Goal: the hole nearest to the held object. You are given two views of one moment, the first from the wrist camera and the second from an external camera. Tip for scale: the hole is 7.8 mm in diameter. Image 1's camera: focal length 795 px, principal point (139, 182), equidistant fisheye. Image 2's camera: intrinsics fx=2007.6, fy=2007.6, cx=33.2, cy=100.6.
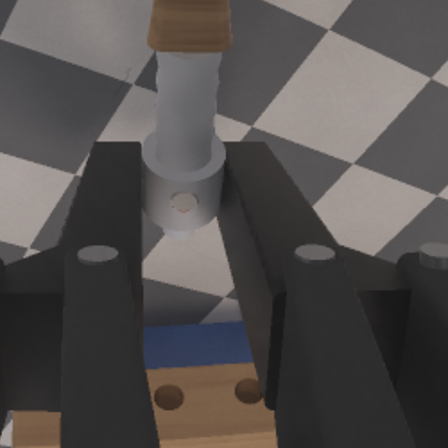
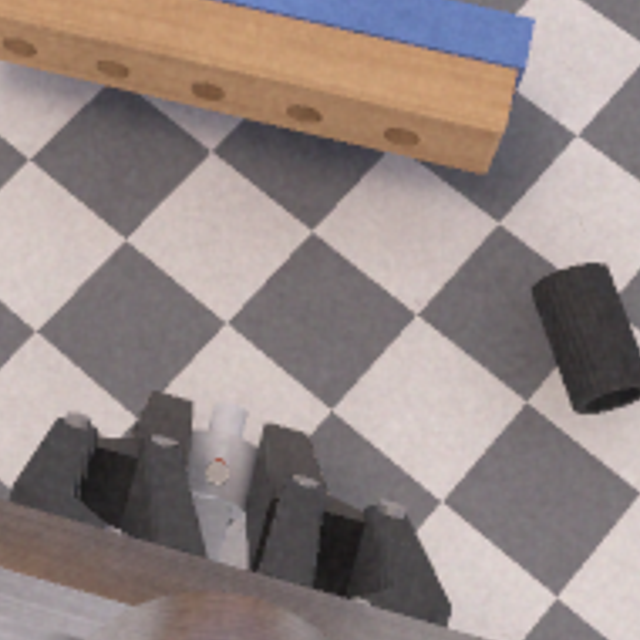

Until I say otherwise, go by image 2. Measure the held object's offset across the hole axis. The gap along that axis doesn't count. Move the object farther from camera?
No

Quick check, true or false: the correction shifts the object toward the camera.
True
